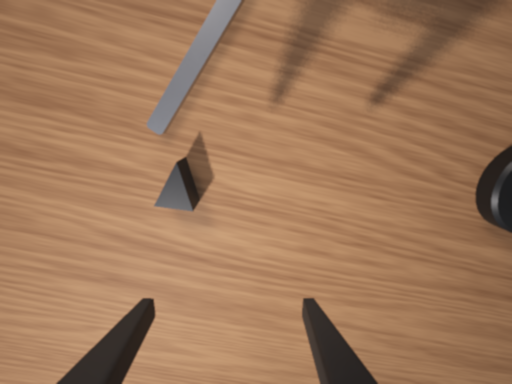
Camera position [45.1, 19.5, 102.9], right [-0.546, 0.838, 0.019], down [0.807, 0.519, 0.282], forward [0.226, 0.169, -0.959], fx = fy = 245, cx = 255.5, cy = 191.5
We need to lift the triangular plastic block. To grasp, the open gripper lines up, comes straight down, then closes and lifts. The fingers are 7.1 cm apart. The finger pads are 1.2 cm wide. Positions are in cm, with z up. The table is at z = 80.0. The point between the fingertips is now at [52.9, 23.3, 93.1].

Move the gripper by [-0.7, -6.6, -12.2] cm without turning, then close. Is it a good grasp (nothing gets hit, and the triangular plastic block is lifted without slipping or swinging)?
Yes.

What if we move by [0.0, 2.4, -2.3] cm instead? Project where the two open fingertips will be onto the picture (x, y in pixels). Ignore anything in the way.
[207, 296] and [327, 296]

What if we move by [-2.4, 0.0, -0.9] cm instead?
[183, 259] and [327, 259]
